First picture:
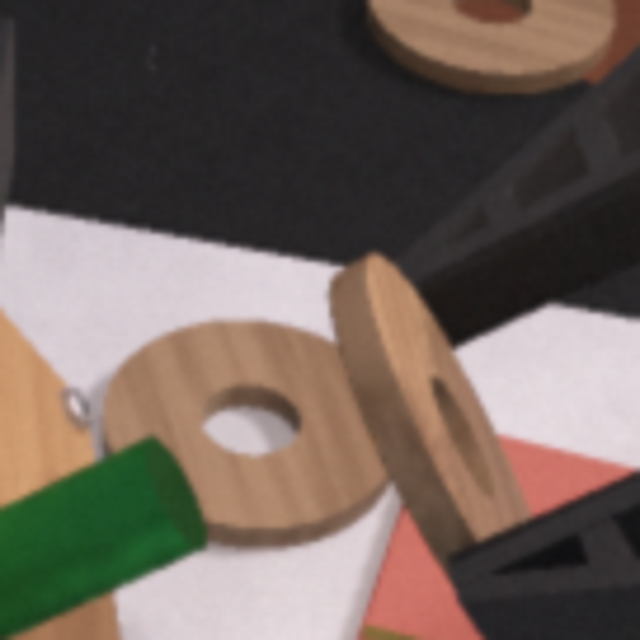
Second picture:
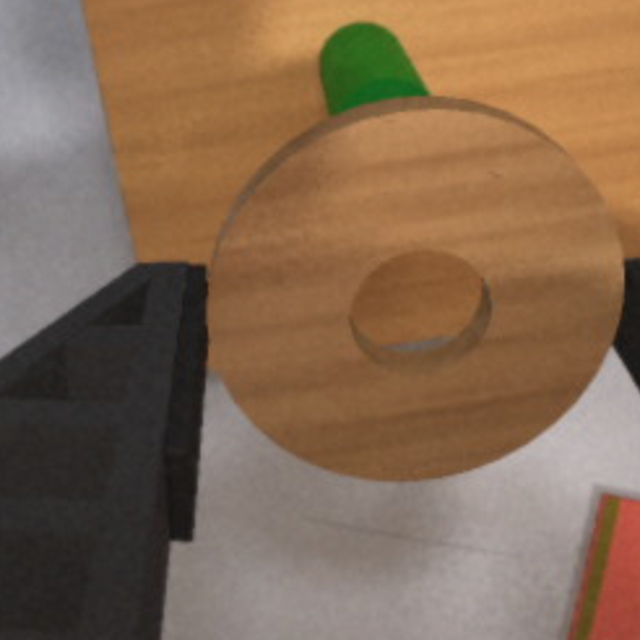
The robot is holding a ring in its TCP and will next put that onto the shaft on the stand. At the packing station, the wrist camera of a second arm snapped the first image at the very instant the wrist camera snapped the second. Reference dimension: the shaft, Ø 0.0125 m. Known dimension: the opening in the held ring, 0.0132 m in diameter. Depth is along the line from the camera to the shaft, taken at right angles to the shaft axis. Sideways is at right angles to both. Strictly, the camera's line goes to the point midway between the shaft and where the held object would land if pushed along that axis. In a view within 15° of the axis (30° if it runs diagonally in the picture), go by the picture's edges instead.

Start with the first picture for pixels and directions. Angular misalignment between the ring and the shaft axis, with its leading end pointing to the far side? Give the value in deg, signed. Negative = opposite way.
0

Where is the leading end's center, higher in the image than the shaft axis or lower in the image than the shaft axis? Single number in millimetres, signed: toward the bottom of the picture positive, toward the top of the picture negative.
6.8

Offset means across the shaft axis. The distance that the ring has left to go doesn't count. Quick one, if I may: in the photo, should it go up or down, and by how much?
Up, 6.8 mm

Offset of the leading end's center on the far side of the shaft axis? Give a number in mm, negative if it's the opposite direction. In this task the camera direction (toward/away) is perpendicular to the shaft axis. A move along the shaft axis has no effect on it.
5.4

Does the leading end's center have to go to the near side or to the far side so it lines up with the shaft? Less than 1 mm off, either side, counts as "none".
near side

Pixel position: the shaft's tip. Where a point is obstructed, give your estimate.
(176, 492)

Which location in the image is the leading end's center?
(423, 455)

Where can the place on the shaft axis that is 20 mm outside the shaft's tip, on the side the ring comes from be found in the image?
(358, 407)

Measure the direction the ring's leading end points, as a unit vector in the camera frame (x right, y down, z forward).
[-0.85, 0.44, 0.28]

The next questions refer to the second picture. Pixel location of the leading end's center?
(414, 292)

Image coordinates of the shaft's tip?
(388, 130)

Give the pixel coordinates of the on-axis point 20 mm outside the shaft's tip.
(414, 198)

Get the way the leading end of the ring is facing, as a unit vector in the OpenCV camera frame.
[0.00, -0.36, 0.93]

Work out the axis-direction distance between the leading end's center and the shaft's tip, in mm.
22.6

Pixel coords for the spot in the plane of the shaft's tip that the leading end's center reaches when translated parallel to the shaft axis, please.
(386, 201)

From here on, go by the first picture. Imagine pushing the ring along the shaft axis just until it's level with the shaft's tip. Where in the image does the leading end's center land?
(219, 549)
